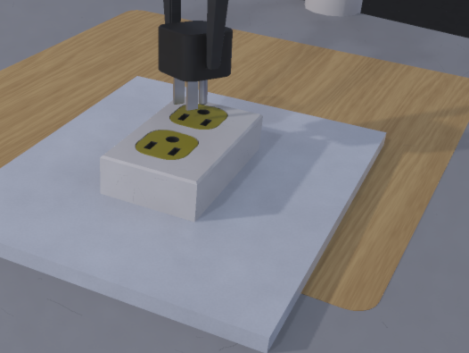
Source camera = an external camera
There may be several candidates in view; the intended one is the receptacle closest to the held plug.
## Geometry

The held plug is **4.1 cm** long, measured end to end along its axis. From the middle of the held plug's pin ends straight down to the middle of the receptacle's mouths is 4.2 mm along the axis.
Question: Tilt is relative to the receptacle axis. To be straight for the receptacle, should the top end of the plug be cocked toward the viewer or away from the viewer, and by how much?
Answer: Toward the viewer, 7°
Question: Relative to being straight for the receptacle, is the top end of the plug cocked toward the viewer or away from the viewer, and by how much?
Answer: Away from the viewer, 7°
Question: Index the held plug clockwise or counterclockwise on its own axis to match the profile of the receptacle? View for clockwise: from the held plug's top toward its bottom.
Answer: counterclockwise
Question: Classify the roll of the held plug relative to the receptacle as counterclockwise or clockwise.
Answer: clockwise
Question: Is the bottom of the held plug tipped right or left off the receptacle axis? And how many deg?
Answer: right, 2°
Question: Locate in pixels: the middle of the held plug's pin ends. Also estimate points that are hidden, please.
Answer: (193, 105)
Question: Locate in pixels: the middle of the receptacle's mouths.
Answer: (198, 116)
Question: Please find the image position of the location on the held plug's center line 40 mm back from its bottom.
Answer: (195, 28)
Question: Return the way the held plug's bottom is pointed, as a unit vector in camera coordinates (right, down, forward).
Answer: [0.00, 0.91, 0.42]
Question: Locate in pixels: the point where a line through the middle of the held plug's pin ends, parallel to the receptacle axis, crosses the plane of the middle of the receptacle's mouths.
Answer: (193, 112)
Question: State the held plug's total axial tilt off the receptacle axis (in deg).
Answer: 8°
